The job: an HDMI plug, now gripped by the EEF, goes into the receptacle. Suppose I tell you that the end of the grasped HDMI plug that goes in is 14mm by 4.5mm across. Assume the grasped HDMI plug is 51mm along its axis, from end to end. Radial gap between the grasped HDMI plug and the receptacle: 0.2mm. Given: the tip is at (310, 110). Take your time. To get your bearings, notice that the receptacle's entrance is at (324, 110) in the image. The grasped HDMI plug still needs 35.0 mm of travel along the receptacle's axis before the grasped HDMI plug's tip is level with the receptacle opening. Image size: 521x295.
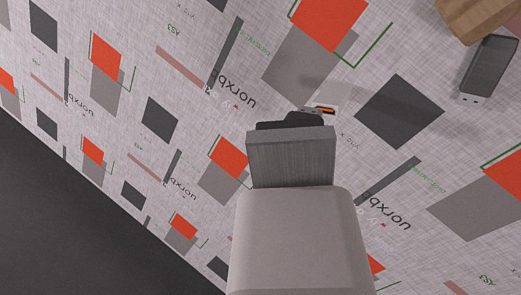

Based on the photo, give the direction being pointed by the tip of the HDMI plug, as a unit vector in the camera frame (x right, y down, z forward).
[0.42, -0.62, 0.66]

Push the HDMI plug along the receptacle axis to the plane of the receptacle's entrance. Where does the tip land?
(327, 87)

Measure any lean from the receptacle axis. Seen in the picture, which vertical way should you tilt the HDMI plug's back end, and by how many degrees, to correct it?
Up, 9°

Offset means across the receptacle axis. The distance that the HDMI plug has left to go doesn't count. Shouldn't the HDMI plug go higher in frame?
No

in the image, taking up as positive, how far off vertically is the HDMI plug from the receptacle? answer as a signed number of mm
+15.8 mm
